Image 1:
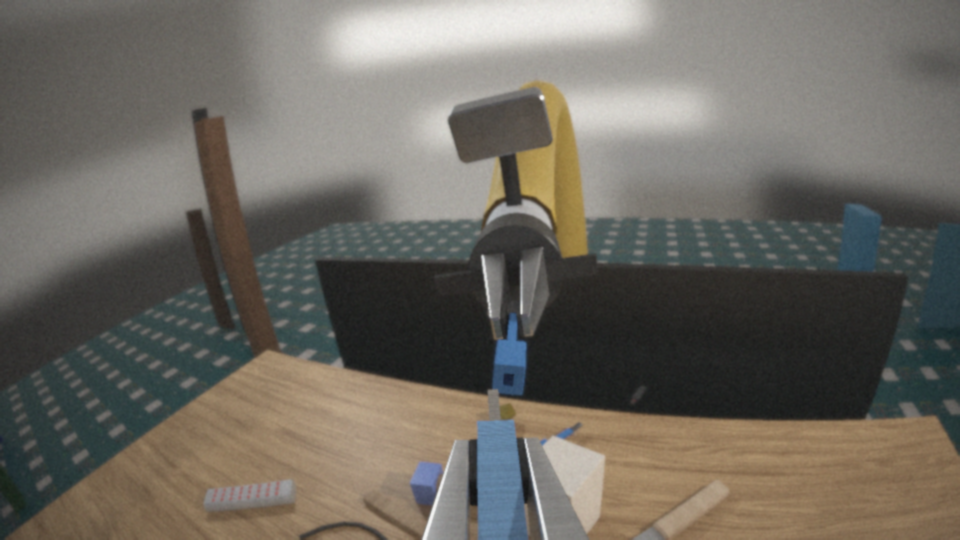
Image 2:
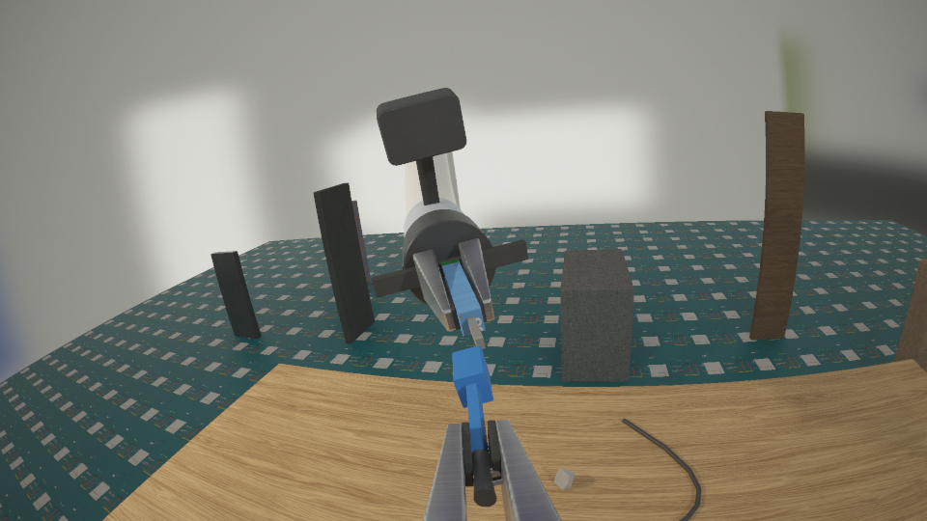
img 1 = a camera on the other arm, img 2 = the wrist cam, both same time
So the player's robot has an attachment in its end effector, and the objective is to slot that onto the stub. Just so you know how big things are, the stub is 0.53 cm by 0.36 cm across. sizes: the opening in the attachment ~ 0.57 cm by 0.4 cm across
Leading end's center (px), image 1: (508, 380)
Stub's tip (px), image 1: (493, 395)
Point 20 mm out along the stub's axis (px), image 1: (491, 366)
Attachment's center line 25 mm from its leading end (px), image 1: (511, 348)
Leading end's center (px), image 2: (470, 362)
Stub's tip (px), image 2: (480, 344)
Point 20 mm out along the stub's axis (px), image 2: (490, 368)
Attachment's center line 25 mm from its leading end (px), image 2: (474, 400)
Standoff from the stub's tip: 10.9 mm
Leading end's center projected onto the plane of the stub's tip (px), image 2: (466, 349)
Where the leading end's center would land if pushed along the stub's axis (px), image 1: (510, 396)
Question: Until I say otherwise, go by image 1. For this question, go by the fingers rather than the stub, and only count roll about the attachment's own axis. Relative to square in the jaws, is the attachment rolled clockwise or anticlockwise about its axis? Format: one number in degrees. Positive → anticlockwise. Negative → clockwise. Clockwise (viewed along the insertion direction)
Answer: +13
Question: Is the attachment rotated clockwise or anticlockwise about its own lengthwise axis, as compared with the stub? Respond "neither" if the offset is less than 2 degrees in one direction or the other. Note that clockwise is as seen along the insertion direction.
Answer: Anticlockwise
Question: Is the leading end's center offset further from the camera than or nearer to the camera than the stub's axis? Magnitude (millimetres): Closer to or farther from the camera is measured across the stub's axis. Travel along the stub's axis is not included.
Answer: 1.1 mm further
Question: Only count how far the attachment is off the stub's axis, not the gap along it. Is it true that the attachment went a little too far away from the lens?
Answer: Yes
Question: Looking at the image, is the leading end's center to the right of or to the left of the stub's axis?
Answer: Right
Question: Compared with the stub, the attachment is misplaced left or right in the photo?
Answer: Right
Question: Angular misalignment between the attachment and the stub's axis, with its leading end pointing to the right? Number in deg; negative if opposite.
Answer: -6
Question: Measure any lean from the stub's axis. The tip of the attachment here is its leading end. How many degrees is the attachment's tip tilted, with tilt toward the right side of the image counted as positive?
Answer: -6°
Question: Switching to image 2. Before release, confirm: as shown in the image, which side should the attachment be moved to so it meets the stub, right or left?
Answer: Right
